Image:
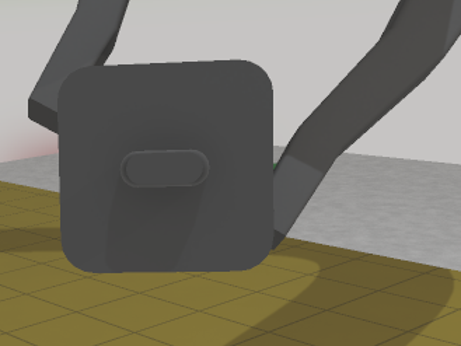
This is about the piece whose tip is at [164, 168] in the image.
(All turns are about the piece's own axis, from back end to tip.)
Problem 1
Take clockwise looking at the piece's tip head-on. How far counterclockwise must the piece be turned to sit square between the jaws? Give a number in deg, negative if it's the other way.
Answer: -30
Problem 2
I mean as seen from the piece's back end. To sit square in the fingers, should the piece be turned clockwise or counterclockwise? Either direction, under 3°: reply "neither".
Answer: Counterclockwise
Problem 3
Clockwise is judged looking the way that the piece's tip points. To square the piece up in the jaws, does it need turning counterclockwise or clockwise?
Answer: Counterclockwise
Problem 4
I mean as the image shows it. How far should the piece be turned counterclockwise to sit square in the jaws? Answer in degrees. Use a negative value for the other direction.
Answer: -30
